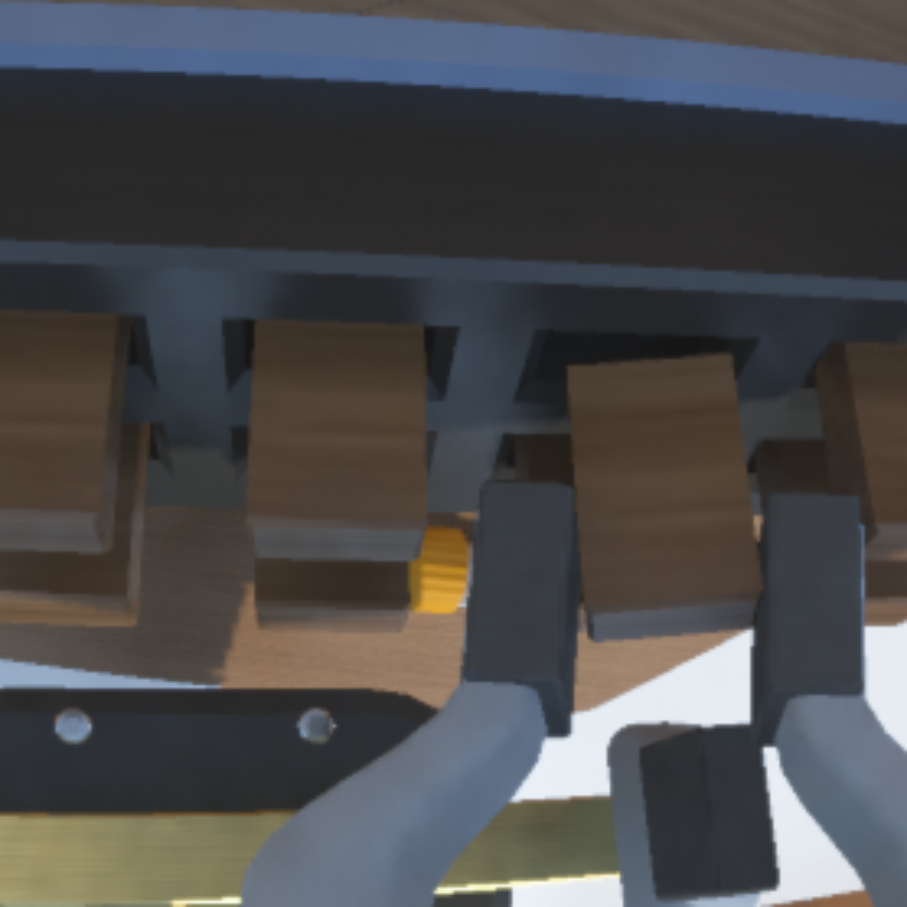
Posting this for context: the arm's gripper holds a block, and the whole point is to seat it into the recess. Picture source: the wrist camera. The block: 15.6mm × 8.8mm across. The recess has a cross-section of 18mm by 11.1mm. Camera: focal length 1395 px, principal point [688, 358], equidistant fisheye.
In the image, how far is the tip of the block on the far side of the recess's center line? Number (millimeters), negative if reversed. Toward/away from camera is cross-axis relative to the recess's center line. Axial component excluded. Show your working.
Tip at [648, 377], recess at [633, 371]
Gap along the axis ≈ 0.3 mm
Pushed straight in, it lands at [648, 375]
Its miss has a component of 5.0 px to the far side
Scale that way ≈ 4.8 px/mm
Offset = 5.0 / 4.8 = 1.0 mm
Final answer: 1.0
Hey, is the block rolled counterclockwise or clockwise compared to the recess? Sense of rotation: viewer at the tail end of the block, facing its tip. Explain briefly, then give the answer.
Across its tip, its midline runs from [575, 383] to [721, 372]
Matched to the recess, that would run from [576, 375] to [719, 380]
So it's rolled about 13° counterclockwise
Final answer: counterclockwise
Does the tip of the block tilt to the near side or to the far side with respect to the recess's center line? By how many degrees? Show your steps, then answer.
Tip at [648, 377]
20 mm back along its center line: [668, 568]
If it were straight, that would be at [667, 570]
The difference has a component of 2.4 px to the near side
At about 3.68 px/mm, that's 2.4 / 3.68 = 0.7 mm
Its tail end leans asin(0.7 / 20) = 2° that way, so its tip points to the far side
Final answer: 2° to the far side
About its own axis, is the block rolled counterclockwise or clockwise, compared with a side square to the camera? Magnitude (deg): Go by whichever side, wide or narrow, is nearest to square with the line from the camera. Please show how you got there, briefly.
Across its tip, its midline runs from [575, 383] to [721, 372]
Square to the camera, that would run from [575, 385] to [722, 370]
So it's rolled about 3° clockwise
Final answer: 3° clockwise
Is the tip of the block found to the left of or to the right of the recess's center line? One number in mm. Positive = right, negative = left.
1.4
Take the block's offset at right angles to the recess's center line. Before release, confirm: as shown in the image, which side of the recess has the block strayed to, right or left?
Right
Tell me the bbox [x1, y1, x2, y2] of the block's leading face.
[573, 352, 723, 401]
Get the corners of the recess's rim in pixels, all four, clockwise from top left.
[551, 339], [737, 347], [707, 400], [533, 395]
